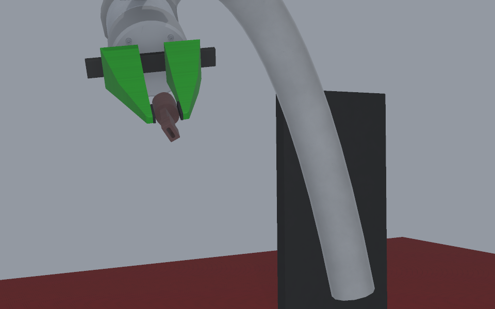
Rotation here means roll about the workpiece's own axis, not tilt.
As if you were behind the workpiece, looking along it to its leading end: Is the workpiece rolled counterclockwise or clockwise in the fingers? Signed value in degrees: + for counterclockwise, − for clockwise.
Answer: -26
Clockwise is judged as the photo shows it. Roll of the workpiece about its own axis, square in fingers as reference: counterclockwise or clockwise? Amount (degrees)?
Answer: Counterclockwise, 26°
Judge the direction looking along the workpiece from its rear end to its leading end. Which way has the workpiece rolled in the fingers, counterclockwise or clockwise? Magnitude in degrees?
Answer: Clockwise, 26°
